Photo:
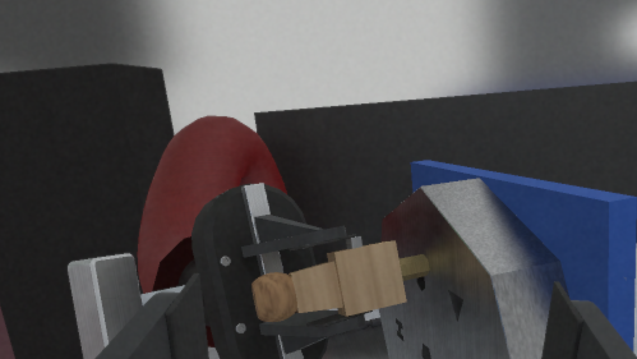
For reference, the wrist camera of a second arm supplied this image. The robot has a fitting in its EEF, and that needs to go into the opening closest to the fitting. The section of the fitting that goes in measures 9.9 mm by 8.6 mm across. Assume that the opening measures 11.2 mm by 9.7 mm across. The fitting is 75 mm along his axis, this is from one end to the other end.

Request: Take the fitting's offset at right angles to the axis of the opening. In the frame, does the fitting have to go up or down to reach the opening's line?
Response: It has to go down in the frame.
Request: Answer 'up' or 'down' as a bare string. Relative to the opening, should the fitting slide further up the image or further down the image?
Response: down
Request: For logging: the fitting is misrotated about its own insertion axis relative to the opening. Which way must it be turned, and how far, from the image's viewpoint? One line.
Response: clockwise 13.8 degrees
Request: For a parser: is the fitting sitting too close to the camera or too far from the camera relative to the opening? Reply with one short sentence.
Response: It is too close to the camera.
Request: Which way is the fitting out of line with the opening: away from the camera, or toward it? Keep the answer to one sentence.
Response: It is out of line toward the camera.
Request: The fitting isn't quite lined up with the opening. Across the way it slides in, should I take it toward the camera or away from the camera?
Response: away
